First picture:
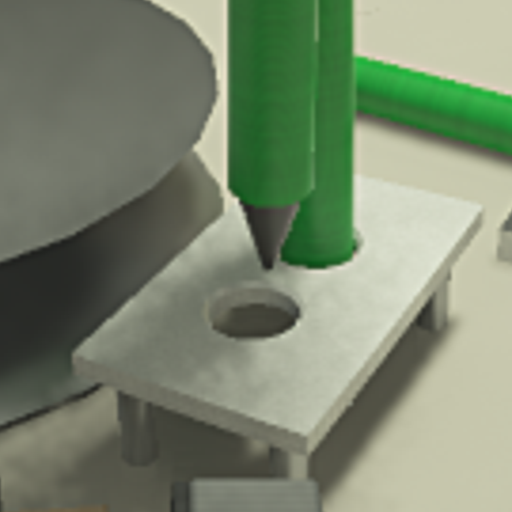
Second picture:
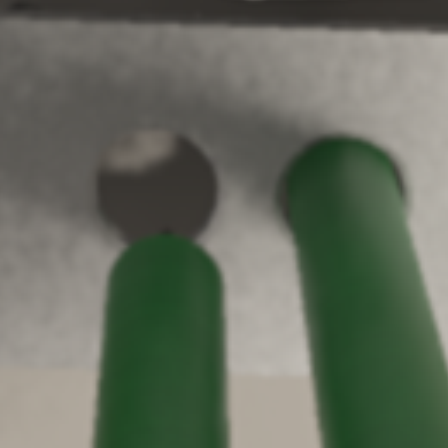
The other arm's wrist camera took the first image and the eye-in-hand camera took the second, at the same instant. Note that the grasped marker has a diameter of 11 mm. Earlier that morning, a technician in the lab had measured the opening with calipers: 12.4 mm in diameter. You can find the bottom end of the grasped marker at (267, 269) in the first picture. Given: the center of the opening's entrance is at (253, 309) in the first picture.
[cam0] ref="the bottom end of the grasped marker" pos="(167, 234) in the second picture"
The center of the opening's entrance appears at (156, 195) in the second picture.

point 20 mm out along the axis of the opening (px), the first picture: (249, 183)
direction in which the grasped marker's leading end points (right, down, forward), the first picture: [0.03, 0.90, 0.43]
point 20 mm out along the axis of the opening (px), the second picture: (153, 267)
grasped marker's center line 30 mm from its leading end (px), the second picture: (163, 373)
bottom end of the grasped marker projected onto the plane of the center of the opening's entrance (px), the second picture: (167, 212)
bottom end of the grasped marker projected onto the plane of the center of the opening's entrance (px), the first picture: (268, 308)
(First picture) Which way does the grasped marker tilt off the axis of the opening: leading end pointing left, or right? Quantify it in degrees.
left, 2.4°
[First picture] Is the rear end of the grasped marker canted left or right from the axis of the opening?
right
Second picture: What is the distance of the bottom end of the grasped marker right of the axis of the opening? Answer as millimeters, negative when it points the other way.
+1
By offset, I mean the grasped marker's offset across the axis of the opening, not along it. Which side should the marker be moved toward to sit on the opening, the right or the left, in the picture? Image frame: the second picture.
left
